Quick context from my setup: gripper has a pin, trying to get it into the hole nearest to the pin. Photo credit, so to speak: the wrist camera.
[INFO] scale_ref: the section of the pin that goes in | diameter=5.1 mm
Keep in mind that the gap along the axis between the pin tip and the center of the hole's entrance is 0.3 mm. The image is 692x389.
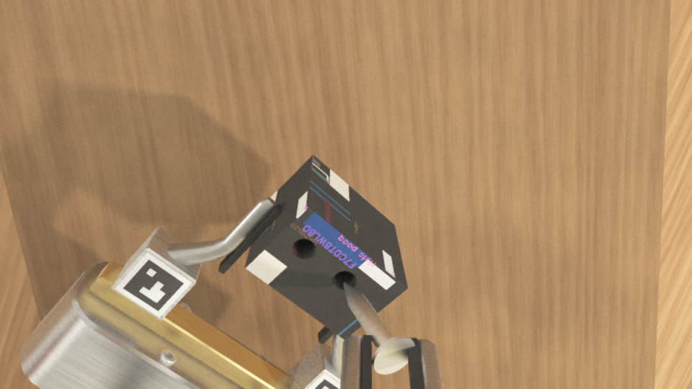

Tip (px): (344, 283)
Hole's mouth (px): (344, 281)
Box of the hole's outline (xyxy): [333, 271, 355, 290]
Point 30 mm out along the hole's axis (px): (346, 359)
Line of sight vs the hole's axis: 36 degrees
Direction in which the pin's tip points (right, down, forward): [-0.42, -0.47, 0.77]
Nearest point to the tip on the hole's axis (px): (344, 281)
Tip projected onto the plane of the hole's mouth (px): (344, 282)

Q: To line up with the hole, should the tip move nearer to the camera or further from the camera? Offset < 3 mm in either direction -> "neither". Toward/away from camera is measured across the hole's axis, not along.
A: neither

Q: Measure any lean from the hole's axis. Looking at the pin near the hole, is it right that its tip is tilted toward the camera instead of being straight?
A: Yes

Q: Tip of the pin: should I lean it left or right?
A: Right.

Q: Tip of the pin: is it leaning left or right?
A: Left.
